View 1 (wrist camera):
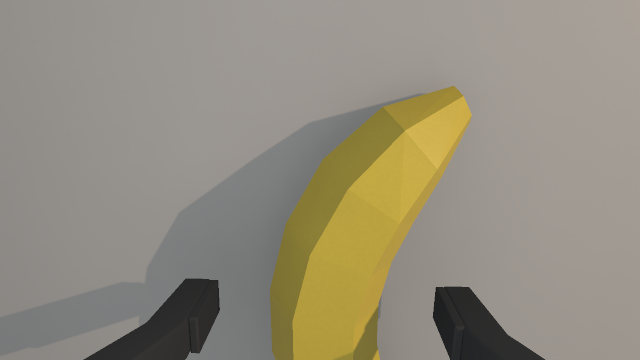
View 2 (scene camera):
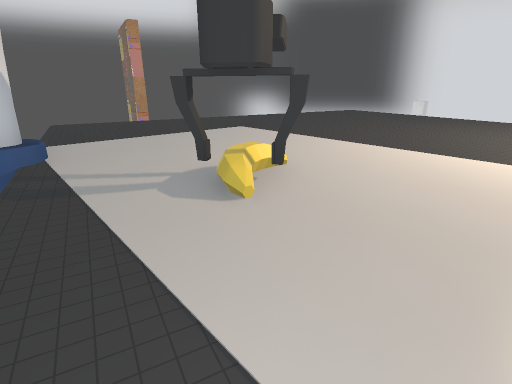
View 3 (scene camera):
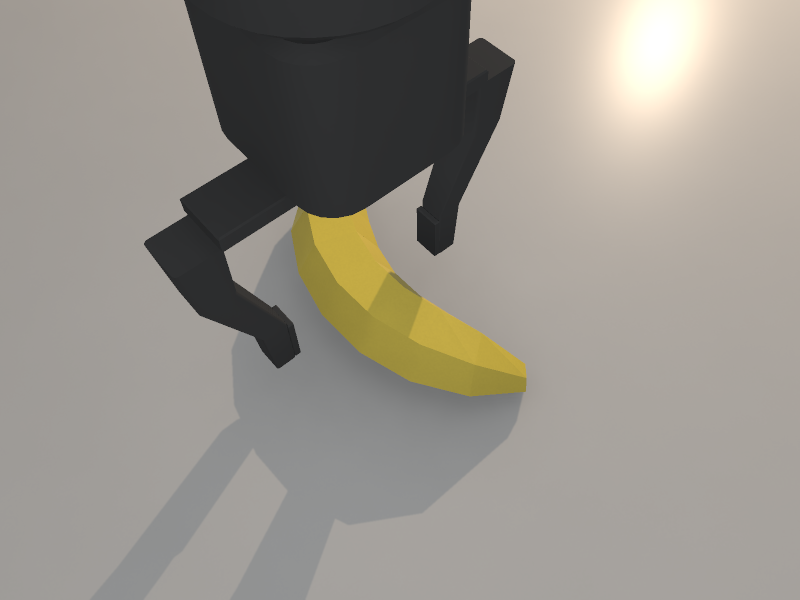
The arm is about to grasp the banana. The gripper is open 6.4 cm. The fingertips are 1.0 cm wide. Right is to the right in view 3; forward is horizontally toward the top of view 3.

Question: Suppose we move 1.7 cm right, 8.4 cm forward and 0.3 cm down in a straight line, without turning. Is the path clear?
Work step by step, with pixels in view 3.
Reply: Path of the gripper's tip: (361, 294) to (406, 137)
Height above the table: 1.4 cm to 1.1 cm
After 2.2 cm, a finger hits the banana at (315, 301).
Answer: No
